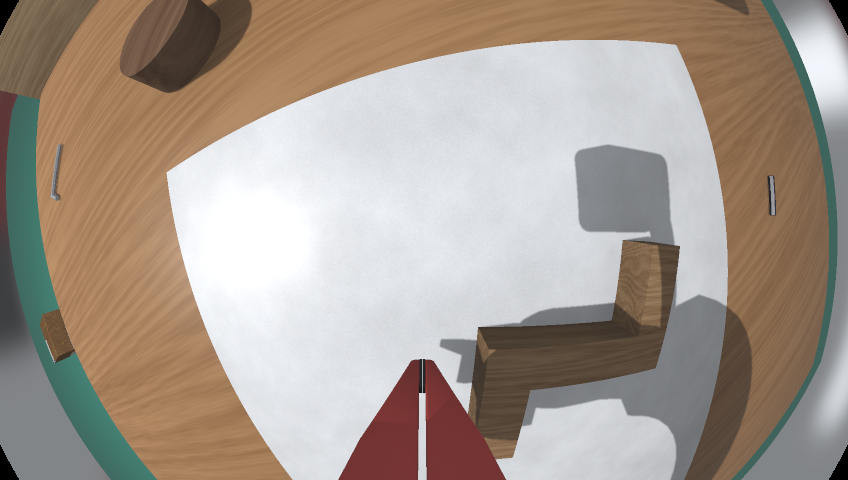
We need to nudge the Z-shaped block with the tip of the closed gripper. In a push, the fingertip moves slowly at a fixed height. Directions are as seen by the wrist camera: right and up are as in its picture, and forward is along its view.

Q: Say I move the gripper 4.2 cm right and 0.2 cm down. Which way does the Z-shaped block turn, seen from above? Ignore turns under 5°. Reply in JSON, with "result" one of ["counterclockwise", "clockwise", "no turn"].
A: {"result": "no turn"}
